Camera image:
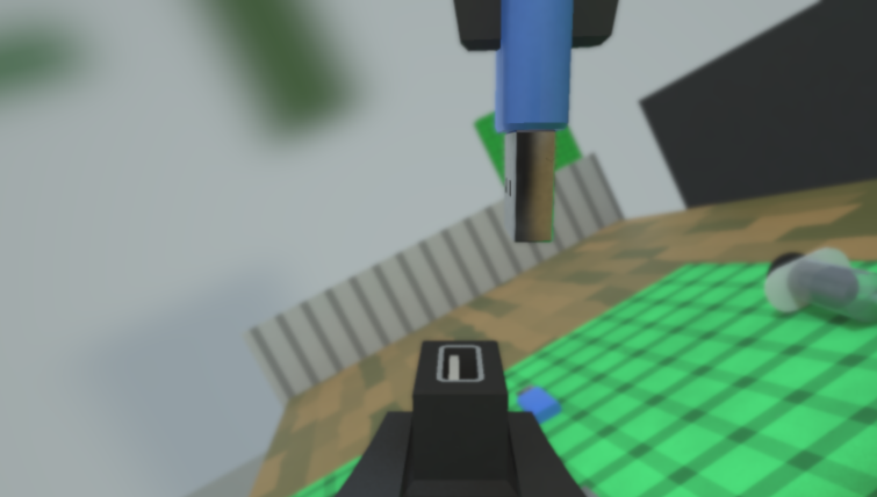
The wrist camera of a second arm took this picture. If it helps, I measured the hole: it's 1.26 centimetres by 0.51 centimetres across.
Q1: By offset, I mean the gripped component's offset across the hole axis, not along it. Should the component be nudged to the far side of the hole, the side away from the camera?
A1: Yes
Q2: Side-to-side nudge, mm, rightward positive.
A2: -8.6 mm
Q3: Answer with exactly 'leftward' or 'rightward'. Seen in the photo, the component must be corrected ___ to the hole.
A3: leftward
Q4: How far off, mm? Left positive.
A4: -8.6 mm
